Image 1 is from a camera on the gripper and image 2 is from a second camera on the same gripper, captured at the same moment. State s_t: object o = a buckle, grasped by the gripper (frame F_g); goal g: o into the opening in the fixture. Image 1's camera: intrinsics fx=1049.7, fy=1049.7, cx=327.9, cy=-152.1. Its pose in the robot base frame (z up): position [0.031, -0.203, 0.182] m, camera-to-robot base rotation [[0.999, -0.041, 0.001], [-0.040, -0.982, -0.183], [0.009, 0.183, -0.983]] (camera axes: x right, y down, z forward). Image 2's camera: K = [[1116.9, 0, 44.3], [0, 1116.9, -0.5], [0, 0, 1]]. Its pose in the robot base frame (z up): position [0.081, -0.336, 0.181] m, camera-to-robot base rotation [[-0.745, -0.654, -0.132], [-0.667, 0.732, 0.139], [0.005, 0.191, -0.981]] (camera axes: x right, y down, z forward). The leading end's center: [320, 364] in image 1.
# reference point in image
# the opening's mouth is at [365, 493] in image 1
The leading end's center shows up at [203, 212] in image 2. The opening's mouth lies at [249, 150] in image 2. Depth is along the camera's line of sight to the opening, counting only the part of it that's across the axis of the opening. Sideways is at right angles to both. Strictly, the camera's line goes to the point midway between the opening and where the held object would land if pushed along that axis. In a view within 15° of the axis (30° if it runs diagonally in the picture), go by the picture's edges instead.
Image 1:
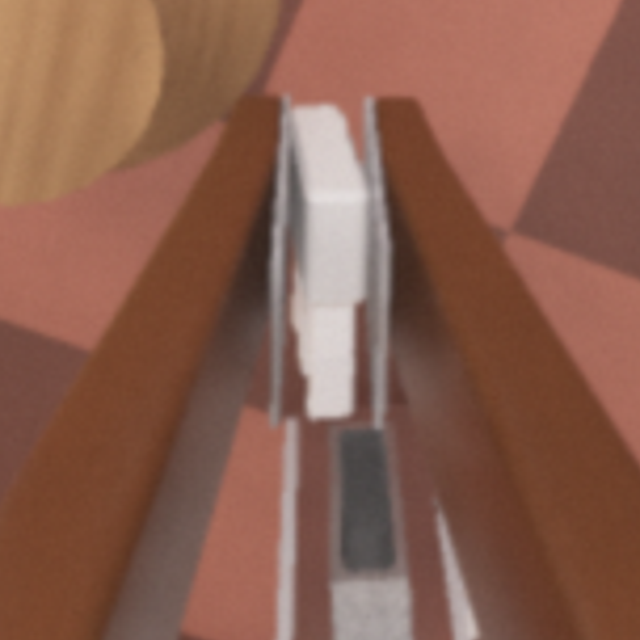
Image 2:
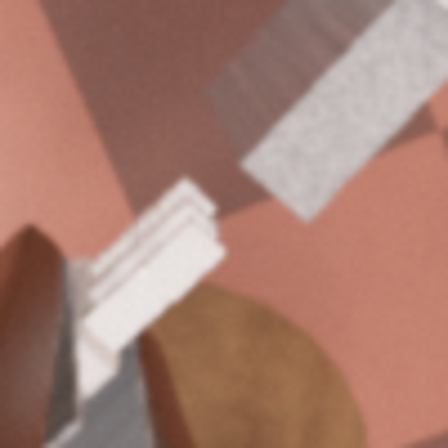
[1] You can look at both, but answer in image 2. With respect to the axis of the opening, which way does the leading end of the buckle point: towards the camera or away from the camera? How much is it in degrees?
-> 2° away

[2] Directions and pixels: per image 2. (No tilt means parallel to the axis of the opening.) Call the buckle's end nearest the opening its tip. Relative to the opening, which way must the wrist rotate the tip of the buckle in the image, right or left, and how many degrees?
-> Left, 4 degrees

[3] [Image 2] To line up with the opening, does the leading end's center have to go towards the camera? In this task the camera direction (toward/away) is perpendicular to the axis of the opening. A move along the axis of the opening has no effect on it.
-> Yes

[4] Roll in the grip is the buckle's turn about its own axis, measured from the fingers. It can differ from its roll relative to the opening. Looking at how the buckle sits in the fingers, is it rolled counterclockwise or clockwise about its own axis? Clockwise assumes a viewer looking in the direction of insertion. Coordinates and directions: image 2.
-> Counterclockwise

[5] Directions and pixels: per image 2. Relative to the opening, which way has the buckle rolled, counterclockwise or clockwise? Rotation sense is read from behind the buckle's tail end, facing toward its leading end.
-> Counterclockwise
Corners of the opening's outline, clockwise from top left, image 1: [338, 429], [384, 427], [396, 569], [342, 572]
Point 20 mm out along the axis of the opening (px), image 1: [358, 368]
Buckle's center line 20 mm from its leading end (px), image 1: [323, 244]
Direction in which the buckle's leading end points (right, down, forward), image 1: [-0.02, 0.98, 0.19]
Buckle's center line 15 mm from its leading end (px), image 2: [123, 285]
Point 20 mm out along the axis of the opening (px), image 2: [138, 267]
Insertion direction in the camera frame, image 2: [0.66, -0.74, -0.14]
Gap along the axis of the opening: 11.8 mm
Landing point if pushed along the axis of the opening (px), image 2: [264, 148]
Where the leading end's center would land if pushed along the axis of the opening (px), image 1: [324, 433]
